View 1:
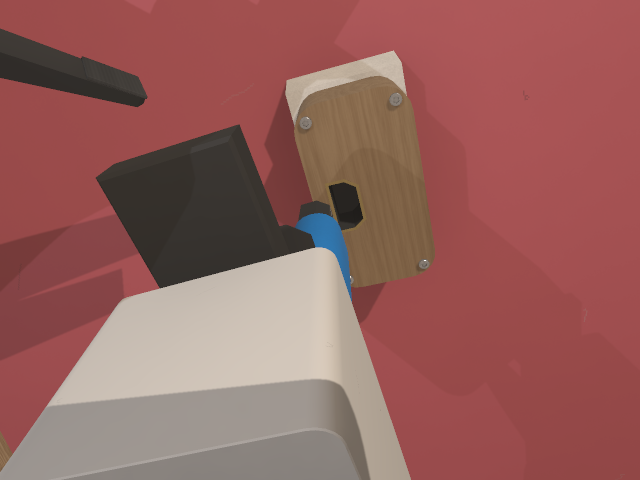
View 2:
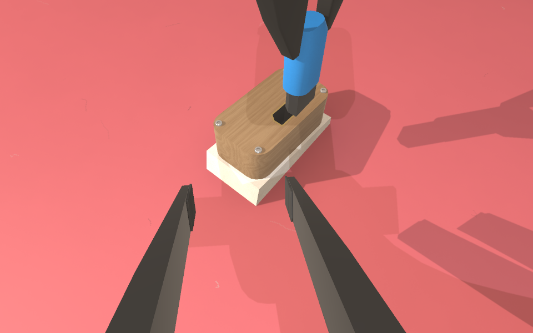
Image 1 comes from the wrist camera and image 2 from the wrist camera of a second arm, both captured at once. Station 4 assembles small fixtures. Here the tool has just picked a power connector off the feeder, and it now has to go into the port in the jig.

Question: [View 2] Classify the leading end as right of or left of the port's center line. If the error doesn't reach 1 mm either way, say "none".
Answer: right
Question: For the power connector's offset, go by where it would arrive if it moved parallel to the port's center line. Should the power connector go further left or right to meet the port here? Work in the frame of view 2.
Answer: left
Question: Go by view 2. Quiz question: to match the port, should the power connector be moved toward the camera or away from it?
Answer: Away from it
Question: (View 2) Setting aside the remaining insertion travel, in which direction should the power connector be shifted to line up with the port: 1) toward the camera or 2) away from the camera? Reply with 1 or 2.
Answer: 2
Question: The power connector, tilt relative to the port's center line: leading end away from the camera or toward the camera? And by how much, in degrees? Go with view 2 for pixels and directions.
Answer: away, 2.2°
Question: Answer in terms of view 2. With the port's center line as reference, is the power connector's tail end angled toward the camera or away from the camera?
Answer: toward
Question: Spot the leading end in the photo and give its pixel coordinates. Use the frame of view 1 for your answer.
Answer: (322, 225)
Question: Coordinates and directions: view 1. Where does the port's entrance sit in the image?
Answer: (347, 205)
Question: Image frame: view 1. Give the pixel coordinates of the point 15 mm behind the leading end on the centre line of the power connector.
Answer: (321, 243)
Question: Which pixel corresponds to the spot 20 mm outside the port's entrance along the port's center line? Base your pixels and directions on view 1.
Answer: (349, 228)
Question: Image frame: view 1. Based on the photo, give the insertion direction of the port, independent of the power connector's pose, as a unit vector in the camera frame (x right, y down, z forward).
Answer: [0.01, -0.47, 0.88]
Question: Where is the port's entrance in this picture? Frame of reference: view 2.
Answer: (285, 112)
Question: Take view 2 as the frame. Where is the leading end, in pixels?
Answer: (298, 103)
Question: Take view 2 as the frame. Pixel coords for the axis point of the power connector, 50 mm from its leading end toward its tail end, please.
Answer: (307, 28)
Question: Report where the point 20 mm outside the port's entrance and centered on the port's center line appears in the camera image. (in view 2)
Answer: (287, 88)
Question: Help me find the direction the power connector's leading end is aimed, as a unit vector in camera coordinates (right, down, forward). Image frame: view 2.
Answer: [0.00, 0.55, 0.84]
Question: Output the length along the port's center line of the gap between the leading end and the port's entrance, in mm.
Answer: 15.2 mm
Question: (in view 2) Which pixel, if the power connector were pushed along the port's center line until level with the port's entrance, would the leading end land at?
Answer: (295, 121)
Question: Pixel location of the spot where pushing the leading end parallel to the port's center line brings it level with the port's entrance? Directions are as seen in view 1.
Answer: (322, 208)
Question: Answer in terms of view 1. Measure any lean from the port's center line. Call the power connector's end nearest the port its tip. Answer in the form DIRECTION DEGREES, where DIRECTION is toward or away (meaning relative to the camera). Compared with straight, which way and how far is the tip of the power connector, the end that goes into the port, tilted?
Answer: away 2.6
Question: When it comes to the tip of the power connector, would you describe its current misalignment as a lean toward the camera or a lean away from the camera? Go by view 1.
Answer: Away
